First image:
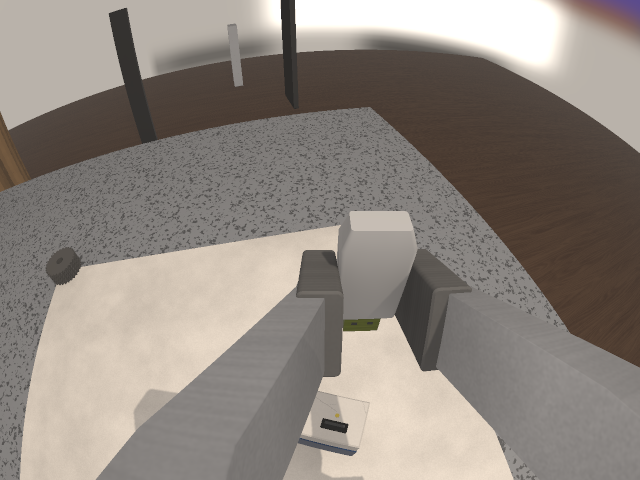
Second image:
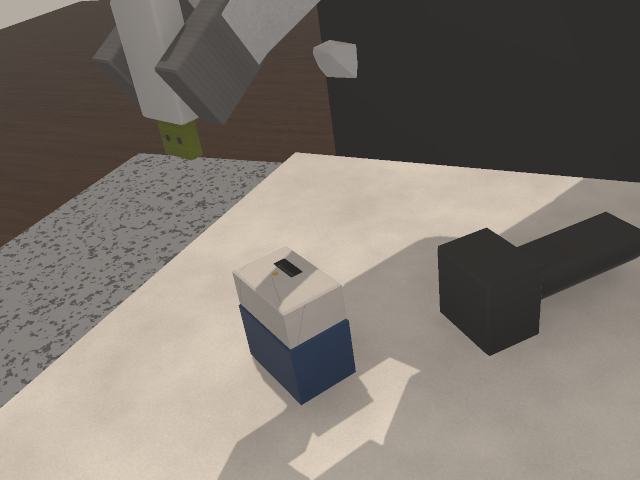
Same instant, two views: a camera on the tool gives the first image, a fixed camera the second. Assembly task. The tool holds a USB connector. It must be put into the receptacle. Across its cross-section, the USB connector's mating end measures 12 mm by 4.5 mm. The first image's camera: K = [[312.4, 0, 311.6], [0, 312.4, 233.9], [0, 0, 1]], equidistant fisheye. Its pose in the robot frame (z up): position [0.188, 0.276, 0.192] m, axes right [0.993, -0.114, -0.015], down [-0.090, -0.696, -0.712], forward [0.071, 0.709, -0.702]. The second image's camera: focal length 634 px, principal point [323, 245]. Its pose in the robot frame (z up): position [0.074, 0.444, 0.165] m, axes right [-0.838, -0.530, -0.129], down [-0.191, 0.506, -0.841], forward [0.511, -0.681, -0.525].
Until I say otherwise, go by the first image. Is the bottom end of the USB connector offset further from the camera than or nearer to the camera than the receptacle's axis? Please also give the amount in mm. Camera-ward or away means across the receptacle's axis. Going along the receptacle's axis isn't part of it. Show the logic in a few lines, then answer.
The first image: tip at [359, 325], receptacle at [334, 425]
The second image: tip at [184, 154], receptacle at [287, 267]
Let g be the gap along the axis, d the offset away from the first image's camera, and s the offset to the right in the first image
s ≈ -0.2 mm
In the first image it looks 35.7 mm out along the axis: 0.19 g + 0.98 d = 35.7
In the second image it looks 38.3 mm out along the axis: 0.84 g - 0.24 d + 0.49 s = 38.3
Solving: g = 53.2 mm, d = 26.1 mm
Final answer: Further, 26.1 mm
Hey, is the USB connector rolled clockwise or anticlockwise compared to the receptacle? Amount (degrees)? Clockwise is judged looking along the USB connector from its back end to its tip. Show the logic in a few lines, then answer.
Across its tip, its midline runs from [342, 326] to [376, 325]
Matched to the receptacle, that would run from [343, 322] to [376, 329]
So it's rolled about 15° anticlockwise
Final answer: Anticlockwise, 15 degrees
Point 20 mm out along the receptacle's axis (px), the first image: [336, 417]
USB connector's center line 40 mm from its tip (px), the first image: [376, 247]
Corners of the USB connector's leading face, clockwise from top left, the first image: [342, 320], [375, 319], [377, 330], [342, 331]
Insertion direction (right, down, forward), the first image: [0.01, 0.71, 0.70]
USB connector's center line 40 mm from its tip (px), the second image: [147, 13]
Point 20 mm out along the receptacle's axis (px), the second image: [278, 219]
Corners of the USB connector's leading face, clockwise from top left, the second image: [165, 154], [177, 148], [203, 154], [191, 161]
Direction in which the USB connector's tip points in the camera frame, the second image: [0.13, 0.84, 0.52]
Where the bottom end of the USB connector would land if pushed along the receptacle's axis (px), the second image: [223, 299]
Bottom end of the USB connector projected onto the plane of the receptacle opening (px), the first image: [347, 376]
